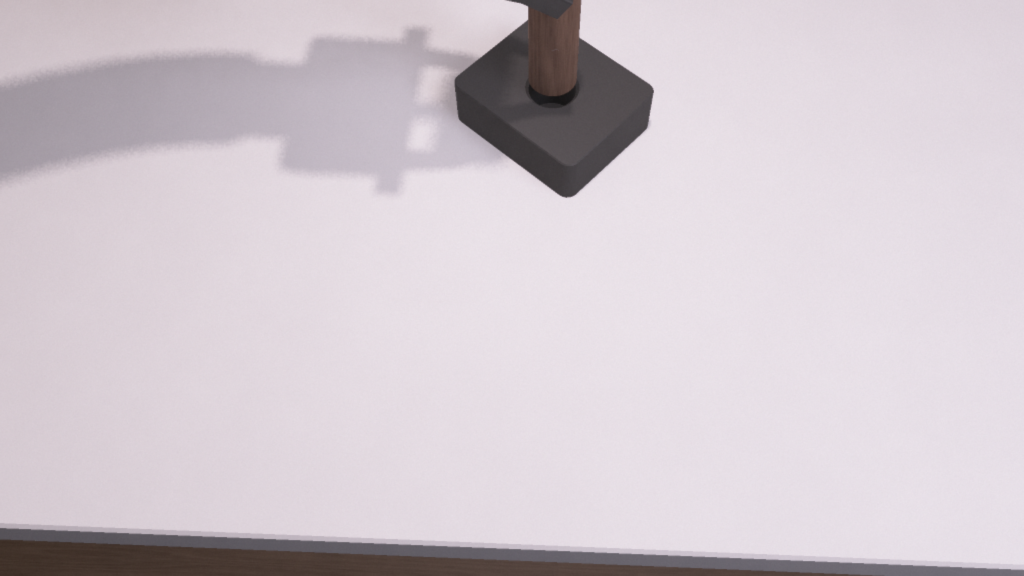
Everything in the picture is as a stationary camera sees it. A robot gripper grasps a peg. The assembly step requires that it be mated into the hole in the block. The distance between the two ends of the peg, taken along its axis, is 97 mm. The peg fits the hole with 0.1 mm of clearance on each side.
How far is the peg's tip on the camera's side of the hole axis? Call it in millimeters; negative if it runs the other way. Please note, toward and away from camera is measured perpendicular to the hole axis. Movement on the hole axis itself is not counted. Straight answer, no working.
0.0
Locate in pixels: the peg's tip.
(552, 77)
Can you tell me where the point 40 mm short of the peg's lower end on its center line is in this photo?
(553, 29)
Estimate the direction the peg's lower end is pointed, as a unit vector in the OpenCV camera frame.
[0.01, 0.49, 0.87]
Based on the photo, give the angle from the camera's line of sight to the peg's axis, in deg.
42°
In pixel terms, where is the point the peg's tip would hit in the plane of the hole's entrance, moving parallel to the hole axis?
(552, 87)
